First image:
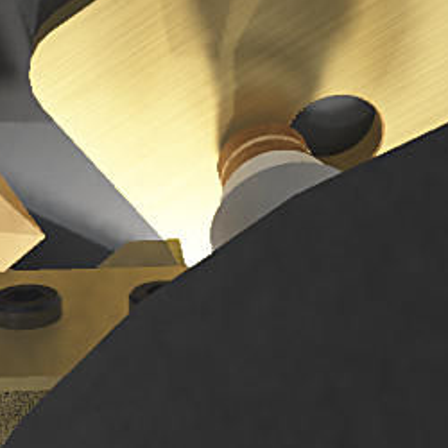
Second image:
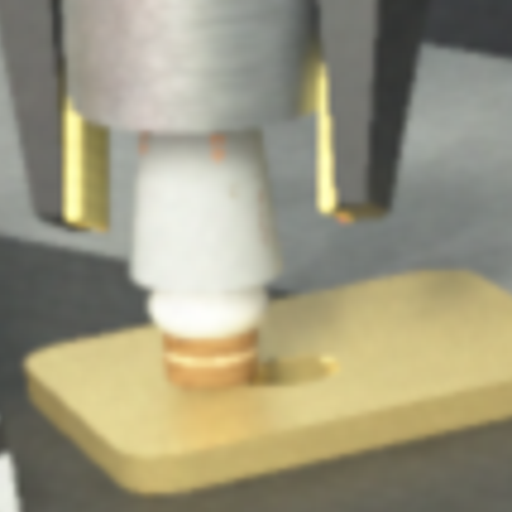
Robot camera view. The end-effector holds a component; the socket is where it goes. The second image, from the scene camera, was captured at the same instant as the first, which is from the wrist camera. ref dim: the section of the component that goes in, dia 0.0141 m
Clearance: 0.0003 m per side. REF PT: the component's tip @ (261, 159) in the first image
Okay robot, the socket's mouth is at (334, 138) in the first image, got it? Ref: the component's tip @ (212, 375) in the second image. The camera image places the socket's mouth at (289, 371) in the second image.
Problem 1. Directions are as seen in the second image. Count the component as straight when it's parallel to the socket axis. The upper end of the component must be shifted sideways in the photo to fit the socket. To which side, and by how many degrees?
Left, 5°
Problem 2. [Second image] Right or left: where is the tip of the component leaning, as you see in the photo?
left
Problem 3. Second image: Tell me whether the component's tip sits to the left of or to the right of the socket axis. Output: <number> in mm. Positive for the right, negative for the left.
-11
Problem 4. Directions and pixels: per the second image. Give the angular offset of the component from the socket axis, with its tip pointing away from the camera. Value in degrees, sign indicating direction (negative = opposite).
+1
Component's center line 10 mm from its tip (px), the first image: (276, 199)
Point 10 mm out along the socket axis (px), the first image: (347, 177)
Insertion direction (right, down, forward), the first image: [-0.03, -0.67, 0.74]
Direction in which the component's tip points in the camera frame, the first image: [-0.12, -0.66, 0.74]
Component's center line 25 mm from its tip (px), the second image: (205, 215)
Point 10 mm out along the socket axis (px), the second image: (281, 308)
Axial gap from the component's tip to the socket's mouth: 1 mm
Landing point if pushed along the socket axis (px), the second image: (213, 380)
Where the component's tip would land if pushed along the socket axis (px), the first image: (260, 156)
